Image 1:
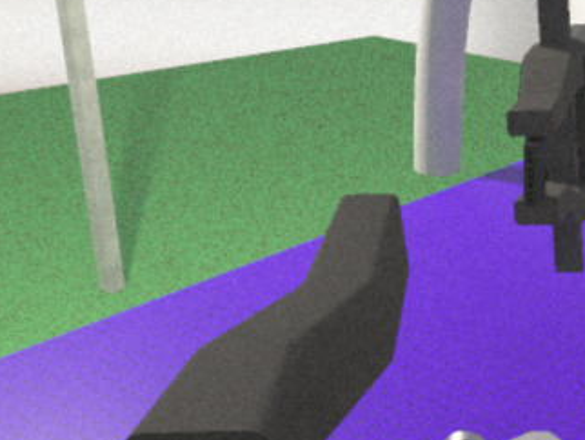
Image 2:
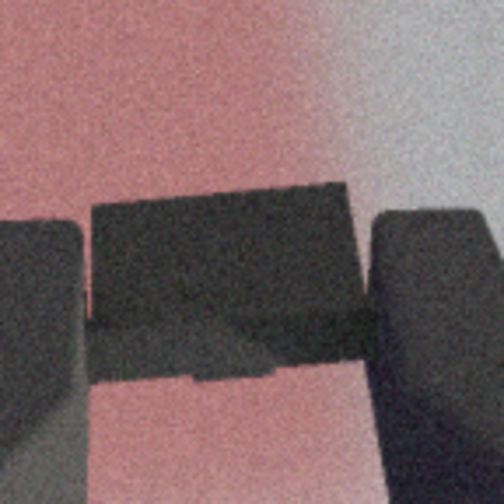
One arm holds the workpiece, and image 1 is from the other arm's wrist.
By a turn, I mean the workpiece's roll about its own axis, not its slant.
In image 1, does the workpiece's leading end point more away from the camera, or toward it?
toward
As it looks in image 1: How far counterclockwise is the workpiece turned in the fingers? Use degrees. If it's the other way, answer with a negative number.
-4
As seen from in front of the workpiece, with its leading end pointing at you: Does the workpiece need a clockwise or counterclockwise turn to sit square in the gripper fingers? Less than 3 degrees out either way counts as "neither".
counterclockwise
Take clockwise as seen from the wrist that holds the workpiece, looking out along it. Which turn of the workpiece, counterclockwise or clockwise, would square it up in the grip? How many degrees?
4 degrees clockwise
